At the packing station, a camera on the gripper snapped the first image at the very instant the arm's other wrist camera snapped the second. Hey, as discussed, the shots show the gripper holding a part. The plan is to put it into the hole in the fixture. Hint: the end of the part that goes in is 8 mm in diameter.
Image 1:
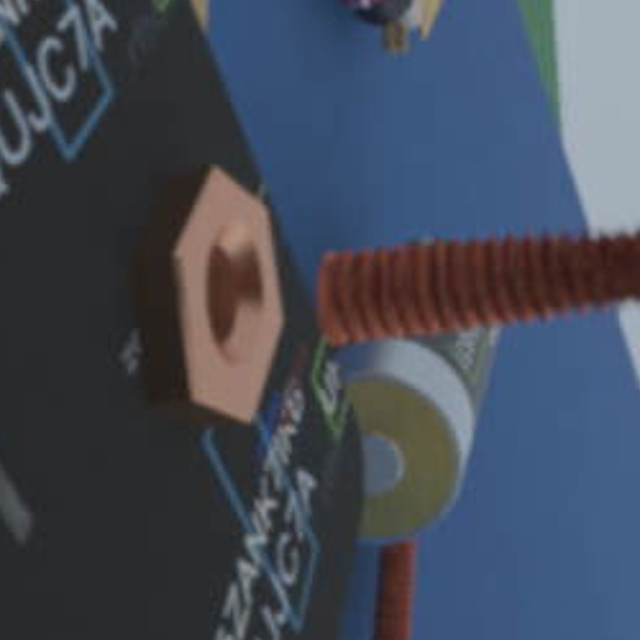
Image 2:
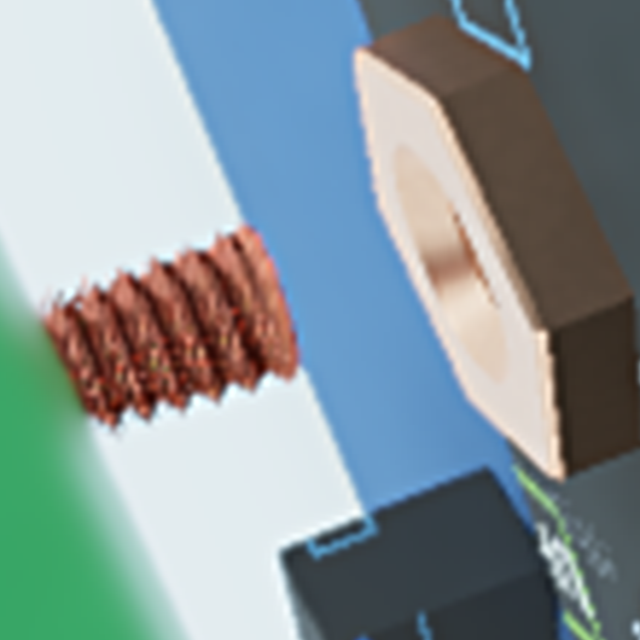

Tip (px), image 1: x=328, y=298
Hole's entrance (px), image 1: x=236, y=291
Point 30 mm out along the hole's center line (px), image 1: x=574, y=240
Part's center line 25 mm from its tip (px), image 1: x=614, y=268
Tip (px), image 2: x=273, y=301
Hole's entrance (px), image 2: x=449, y=263
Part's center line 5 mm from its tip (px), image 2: x=166, y=336
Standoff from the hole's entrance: 0.0079 m
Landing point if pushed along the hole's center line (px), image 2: x=441, y=231
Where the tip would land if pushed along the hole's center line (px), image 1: x=241, y=311
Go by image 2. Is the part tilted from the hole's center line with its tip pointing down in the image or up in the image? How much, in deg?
Down, 5°
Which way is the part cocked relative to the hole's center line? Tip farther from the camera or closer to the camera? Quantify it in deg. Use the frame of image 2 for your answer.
0°
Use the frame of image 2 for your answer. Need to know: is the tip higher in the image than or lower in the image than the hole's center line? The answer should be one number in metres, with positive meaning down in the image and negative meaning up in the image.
-0.0015
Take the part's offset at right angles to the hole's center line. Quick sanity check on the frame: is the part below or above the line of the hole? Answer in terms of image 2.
Above
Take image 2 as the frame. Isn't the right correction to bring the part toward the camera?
No
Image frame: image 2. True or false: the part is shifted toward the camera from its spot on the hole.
True
